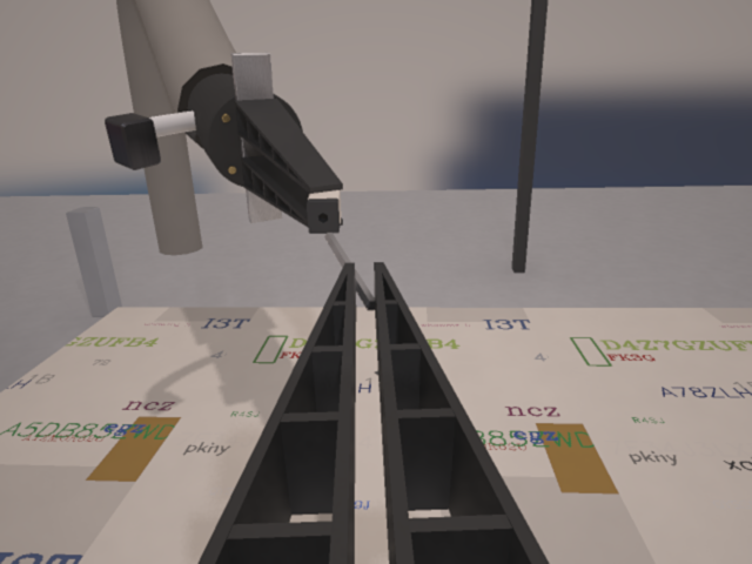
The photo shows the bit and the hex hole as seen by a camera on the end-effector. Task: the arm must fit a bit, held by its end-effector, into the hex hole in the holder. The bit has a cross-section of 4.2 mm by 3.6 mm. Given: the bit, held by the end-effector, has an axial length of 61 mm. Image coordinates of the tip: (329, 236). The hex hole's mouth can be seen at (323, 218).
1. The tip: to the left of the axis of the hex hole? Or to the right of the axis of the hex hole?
right
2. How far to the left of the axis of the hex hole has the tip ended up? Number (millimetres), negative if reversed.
-4.0
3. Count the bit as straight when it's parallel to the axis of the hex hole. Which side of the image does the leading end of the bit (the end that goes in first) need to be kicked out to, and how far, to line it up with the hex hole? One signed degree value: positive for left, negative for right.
-15°
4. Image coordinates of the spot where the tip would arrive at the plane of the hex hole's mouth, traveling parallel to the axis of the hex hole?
(332, 219)
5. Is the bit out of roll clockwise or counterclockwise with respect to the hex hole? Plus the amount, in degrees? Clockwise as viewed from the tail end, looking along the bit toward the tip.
Hard to tell from this view: somewhere between 6° counterclockwise and 37° counterclockwise. A closer look or another angle would help.
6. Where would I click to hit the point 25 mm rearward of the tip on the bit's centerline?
(343, 260)
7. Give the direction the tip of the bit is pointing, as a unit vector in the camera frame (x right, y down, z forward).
[-0.29, -0.42, 0.86]
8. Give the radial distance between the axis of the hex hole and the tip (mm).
4.0 mm
